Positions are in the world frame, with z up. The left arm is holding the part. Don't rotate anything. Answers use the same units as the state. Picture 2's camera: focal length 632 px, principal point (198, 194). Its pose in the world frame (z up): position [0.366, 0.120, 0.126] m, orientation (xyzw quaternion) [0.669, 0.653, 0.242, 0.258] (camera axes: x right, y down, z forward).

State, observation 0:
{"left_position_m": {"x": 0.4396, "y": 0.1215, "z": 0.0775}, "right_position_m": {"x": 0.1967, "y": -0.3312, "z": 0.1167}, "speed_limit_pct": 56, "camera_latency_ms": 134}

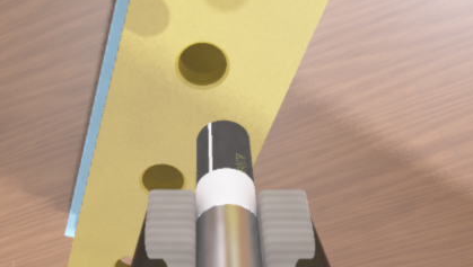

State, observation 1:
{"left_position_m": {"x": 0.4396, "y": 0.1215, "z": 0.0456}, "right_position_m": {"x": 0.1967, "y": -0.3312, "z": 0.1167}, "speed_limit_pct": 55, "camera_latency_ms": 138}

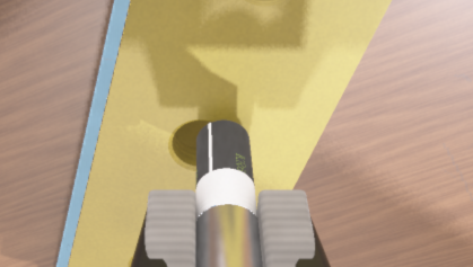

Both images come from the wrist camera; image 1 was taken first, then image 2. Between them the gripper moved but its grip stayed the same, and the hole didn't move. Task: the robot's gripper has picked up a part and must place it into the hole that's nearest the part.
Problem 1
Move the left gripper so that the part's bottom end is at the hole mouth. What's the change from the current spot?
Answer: {"x": 0.0031, "y": -0.0044, "z": -0.0024}
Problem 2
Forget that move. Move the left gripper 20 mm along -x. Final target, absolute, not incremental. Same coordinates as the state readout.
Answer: {"x": 0.4196, "y": 0.1215, "z": 0.0456}
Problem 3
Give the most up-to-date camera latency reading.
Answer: 138 ms
